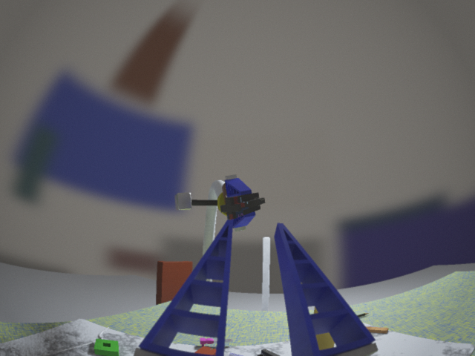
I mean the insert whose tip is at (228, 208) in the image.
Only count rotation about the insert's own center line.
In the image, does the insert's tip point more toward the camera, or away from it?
Toward

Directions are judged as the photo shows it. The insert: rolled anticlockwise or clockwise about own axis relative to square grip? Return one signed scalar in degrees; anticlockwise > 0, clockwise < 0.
-3

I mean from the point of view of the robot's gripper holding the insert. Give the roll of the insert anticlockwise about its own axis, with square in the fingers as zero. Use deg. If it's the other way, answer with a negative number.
3
